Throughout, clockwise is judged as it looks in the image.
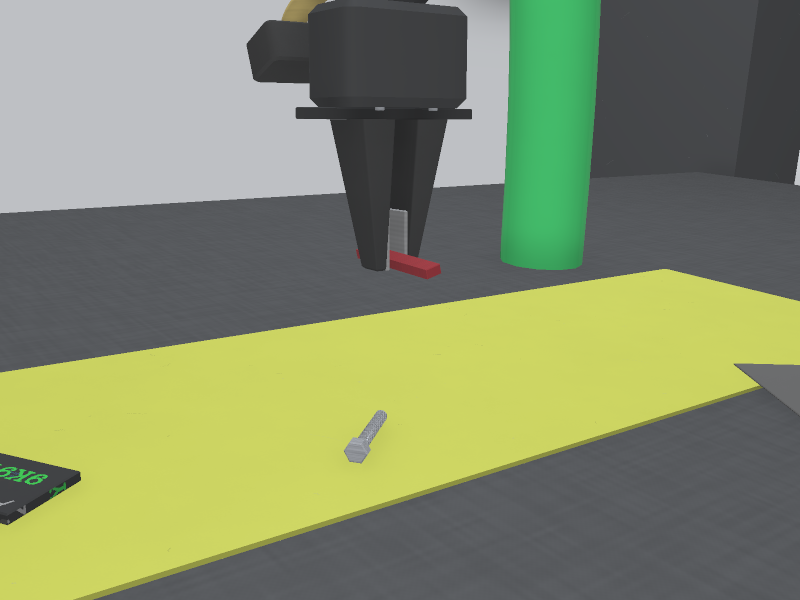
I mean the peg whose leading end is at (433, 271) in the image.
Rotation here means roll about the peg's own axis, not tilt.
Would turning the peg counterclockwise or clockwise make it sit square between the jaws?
Clockwise

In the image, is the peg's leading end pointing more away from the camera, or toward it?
Toward
